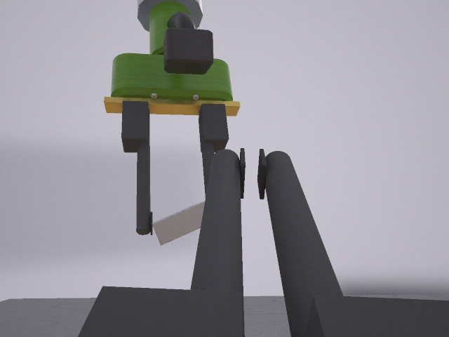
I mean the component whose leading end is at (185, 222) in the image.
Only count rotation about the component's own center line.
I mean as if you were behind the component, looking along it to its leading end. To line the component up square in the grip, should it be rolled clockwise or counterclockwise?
Counterclockwise

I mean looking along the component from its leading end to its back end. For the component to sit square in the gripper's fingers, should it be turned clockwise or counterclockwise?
Clockwise
